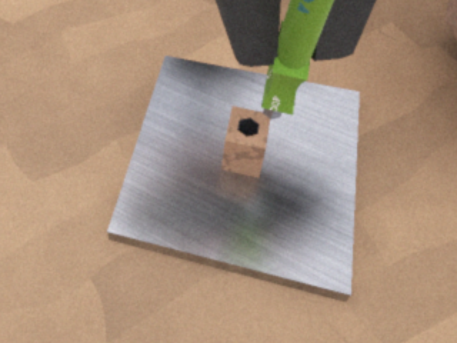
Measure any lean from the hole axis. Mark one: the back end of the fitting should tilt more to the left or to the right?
left

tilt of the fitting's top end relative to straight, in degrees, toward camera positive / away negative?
+3°

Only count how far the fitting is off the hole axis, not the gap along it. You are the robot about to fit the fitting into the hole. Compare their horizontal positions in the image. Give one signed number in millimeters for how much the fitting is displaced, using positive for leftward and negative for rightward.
-4.5 mm

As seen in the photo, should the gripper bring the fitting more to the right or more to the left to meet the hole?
It should bring it more to the left.

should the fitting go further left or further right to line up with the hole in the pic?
further left
